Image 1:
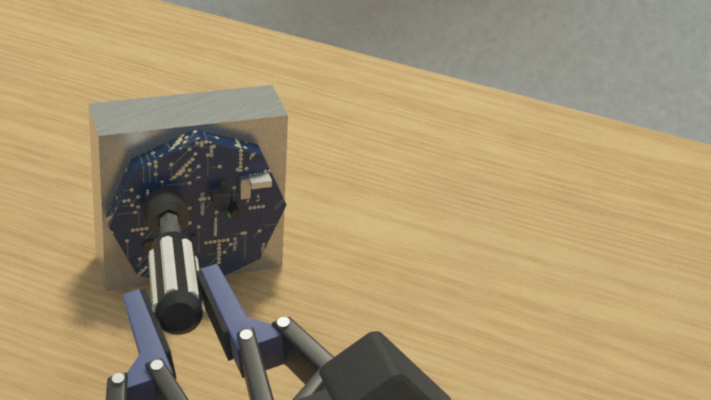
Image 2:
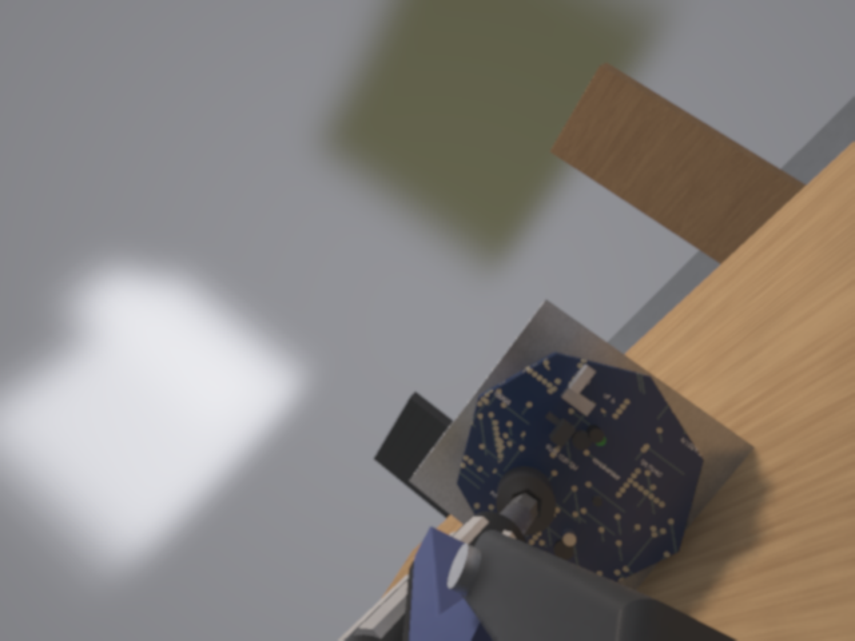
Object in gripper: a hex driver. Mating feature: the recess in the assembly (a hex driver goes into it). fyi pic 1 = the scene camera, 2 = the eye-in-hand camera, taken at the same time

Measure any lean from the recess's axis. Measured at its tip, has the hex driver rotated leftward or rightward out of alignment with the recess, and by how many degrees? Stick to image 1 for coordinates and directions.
Rightward, 5°
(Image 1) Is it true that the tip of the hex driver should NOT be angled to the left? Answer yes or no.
no
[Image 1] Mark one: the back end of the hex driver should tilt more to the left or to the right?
right
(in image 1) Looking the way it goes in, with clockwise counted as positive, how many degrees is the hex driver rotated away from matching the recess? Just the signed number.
-10
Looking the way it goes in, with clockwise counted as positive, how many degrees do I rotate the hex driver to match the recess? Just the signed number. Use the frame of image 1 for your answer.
+10
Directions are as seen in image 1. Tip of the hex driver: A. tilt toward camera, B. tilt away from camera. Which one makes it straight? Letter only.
A
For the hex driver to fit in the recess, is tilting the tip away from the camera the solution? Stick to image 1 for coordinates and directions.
No
